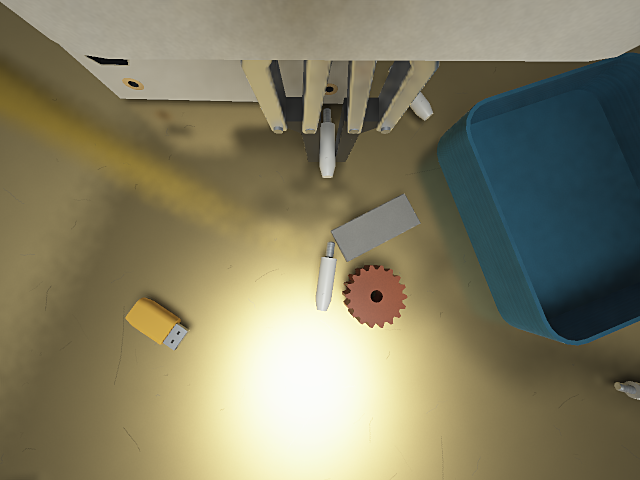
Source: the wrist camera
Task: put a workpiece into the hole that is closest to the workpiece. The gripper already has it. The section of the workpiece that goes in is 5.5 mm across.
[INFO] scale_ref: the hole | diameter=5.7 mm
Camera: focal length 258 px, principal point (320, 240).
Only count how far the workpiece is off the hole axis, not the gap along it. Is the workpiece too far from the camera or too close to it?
Too far from the camera, by 4.9 mm.

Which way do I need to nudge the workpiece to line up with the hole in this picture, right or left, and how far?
Right, 1.6 mm

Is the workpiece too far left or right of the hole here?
left

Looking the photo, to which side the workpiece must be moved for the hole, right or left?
Right

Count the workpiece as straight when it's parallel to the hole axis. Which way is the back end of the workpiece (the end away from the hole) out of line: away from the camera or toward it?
Away from the camera

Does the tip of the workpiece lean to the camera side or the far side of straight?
It leans to the camera side, by 5°.

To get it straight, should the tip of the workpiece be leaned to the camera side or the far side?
Lean it 5° to the far side.
